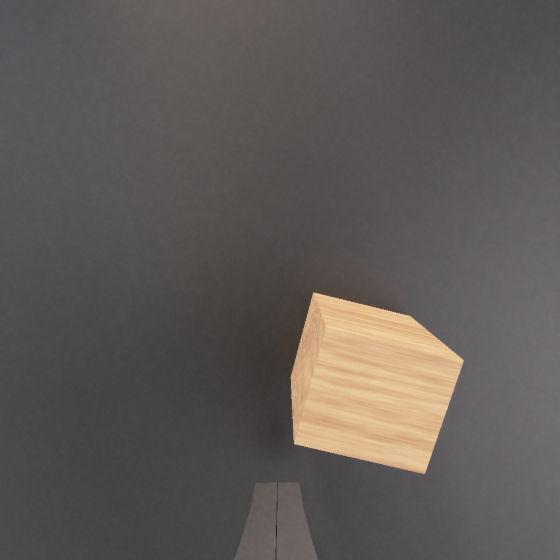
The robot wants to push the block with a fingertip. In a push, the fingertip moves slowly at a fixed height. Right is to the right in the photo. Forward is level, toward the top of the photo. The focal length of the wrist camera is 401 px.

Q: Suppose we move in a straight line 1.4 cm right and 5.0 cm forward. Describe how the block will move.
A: It slides, and turns clockwise by about 30° (seen from above).

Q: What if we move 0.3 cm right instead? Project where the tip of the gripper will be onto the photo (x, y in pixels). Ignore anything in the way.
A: (288, 496)
